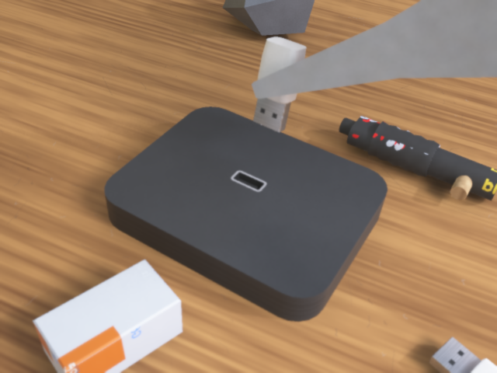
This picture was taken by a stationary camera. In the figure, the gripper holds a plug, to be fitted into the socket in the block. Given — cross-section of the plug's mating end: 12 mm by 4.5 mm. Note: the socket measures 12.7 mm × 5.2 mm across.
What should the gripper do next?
Tilt the plug's back end 6.3° left and 13.7° toward the camera, pivoting on its tip. Turn it 3.3° counterclockwise, as seen from its back end. Shift the plug 6.0 mm left and 0.8 mm away from the camera. Then push it straight in.
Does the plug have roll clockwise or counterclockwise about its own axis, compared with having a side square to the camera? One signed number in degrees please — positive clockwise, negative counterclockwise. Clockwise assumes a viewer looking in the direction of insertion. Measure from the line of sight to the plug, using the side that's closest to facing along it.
26.6
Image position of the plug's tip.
(268, 125)
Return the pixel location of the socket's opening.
(248, 181)
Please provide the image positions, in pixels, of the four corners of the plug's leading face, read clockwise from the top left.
(252, 121), (258, 118), (285, 130), (279, 133)
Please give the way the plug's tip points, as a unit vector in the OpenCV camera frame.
[-0.18, 0.85, 0.50]
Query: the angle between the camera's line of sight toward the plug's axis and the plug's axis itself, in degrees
67.3°
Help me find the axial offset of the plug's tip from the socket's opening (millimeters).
30.0 mm
